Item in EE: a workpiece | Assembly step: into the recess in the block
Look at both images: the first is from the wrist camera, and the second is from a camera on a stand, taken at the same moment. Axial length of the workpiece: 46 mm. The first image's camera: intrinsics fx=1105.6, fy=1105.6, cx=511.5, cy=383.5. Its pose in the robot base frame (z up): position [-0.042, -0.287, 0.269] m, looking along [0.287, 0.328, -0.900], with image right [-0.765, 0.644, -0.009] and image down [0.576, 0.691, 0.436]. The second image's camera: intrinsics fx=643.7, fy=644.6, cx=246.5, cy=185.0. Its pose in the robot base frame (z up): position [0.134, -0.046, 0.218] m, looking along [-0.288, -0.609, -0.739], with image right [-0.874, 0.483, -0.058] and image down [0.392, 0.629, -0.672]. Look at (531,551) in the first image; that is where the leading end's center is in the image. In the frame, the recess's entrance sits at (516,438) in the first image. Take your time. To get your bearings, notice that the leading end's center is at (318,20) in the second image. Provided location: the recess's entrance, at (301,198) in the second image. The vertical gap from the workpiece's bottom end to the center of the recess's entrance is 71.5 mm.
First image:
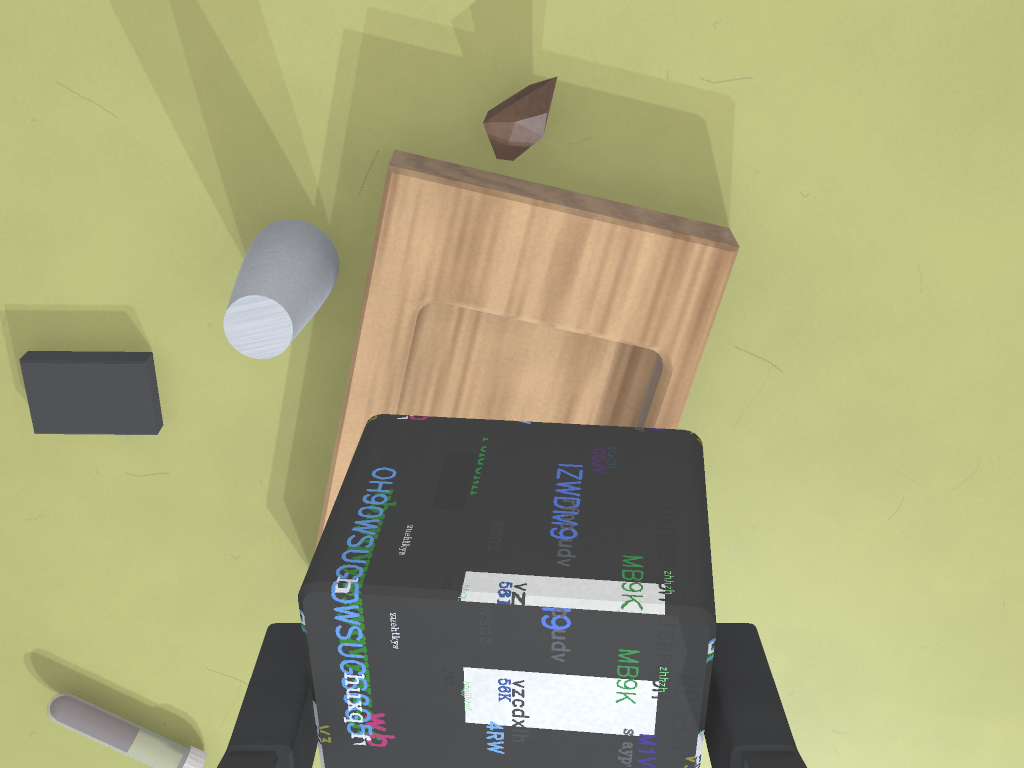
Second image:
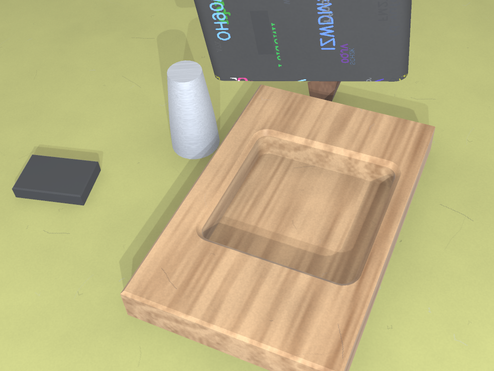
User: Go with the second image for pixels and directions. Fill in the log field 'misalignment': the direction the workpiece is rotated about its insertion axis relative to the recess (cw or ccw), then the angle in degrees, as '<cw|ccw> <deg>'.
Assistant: ccw 13

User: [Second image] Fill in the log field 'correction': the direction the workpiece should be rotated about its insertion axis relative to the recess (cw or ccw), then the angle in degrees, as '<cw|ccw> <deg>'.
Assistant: cw 13

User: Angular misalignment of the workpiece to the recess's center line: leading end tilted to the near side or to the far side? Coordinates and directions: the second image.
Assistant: far side

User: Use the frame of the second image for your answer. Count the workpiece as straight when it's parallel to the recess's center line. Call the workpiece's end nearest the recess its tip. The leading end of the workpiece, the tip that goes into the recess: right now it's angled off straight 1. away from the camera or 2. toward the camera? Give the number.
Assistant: 1

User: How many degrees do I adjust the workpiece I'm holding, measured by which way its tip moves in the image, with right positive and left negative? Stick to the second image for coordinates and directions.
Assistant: -6°

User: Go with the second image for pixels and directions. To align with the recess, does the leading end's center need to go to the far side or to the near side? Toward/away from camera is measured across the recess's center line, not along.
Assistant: near side

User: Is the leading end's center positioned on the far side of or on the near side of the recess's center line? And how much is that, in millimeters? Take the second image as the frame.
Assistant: 14.8 mm to the far side
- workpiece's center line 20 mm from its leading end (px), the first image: (521,626)
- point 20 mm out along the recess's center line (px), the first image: (516,479)
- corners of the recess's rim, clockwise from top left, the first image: (420,301), (669,356), (602,561), (374,515)
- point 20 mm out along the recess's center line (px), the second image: (301,163)
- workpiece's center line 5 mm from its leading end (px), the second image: (316,7)
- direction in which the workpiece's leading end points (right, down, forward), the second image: [0.17, 0.61, 0.77]
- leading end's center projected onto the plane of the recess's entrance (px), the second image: (313,171)
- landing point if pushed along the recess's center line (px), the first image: (529,383)

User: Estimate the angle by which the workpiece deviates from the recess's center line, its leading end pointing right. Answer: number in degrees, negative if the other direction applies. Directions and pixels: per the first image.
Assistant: 5

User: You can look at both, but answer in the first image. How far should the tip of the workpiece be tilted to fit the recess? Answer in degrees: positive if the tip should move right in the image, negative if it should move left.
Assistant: -5°
